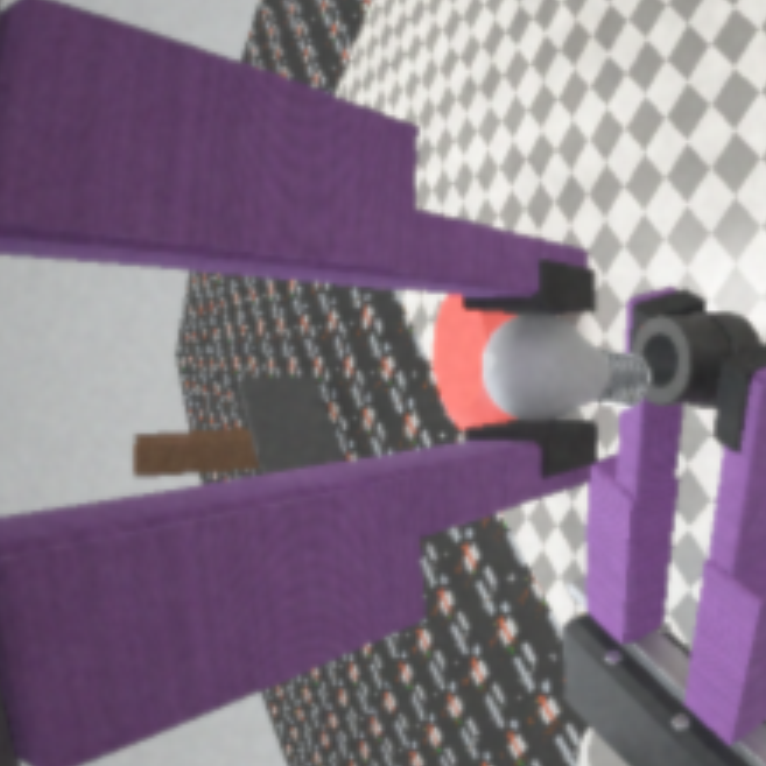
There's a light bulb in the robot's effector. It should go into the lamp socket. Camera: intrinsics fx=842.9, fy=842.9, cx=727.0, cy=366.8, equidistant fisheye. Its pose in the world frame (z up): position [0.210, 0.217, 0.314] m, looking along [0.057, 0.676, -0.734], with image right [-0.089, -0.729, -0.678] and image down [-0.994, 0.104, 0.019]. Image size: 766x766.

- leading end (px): (633, 381)
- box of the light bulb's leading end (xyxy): [616, 355, 650, 407]
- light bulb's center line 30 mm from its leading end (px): (519, 364)
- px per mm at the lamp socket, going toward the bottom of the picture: 4.4
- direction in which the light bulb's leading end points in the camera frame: [0.68, 0.12, 0.73]
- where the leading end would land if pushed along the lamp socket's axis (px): (667, 380)
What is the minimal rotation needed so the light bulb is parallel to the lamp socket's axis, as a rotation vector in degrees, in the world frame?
[-1, -8, 0]
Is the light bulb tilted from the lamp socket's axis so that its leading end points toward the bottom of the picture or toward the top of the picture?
down
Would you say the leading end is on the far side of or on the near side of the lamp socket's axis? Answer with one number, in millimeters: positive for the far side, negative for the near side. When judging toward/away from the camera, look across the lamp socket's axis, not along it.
-2.5
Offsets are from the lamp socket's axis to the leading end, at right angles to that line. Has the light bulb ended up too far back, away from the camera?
No
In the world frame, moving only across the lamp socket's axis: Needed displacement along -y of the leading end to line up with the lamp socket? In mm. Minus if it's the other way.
-2.1
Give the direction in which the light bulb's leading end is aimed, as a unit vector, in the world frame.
[-0.14, 0.01, -0.99]
